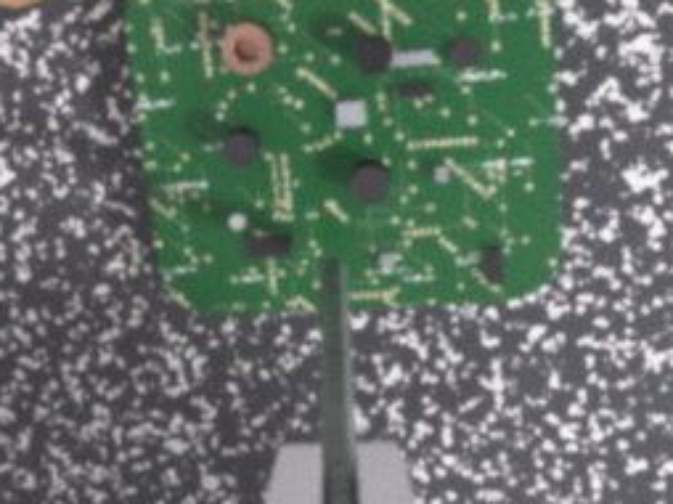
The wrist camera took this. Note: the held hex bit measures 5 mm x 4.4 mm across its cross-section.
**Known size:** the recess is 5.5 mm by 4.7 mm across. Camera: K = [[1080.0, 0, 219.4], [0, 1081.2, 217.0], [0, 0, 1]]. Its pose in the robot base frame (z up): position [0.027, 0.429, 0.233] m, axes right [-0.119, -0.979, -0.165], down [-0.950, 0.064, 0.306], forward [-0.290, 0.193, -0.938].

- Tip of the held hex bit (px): (333, 267)
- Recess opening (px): (246, 49)
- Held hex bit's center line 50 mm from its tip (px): (337, 407)
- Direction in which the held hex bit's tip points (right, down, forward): [0.08, -0.37, 0.92]
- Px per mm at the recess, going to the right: 5.4
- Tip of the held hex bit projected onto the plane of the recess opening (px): (333, 264)

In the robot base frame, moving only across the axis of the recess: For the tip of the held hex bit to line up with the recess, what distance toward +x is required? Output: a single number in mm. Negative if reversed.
42.9

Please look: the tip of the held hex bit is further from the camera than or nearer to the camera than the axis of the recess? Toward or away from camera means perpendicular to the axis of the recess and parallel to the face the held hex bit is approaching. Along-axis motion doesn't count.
Further

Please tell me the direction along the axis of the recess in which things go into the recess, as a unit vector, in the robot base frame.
[0.00, 0.00, -1.00]

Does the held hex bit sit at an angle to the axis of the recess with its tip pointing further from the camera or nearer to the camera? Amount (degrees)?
Nearer, 2°

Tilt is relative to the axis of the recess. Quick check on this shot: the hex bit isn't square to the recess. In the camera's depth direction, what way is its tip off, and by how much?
Toward the camera, 2°

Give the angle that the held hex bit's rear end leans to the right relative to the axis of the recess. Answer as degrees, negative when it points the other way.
6

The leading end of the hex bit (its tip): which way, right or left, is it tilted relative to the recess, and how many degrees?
Left, 6°

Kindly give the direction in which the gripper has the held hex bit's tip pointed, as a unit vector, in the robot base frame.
[0.08, 0.07, -0.99]

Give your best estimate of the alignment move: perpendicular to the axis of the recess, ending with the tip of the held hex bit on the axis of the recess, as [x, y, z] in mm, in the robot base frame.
[42.9, 12.2, 0.0]
